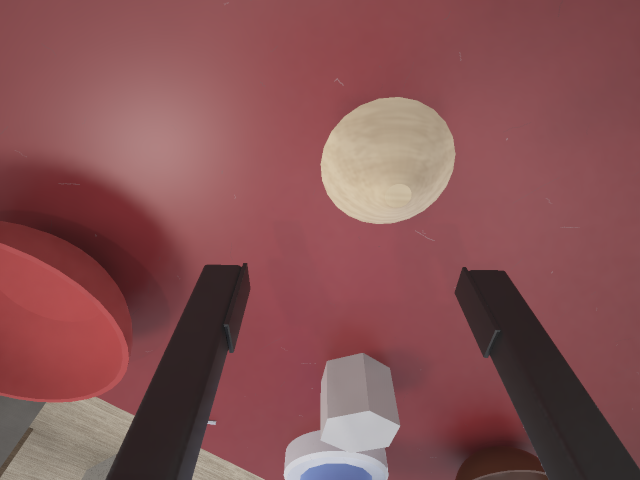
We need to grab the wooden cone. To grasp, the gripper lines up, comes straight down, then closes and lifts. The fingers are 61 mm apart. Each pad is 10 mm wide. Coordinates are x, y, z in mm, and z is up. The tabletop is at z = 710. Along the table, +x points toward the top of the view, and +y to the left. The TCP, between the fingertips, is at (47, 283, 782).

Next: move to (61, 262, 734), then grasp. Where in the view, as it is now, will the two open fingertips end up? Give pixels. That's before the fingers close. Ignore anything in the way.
(320, 168) and (479, 171)

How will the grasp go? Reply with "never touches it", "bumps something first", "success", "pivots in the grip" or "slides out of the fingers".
slides out of the fingers

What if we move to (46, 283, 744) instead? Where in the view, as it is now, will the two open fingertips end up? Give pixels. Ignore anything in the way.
(265, 214) and (423, 217)

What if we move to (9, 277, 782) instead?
(277, 359) and (449, 363)

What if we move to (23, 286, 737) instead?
(266, 252) and (405, 255)
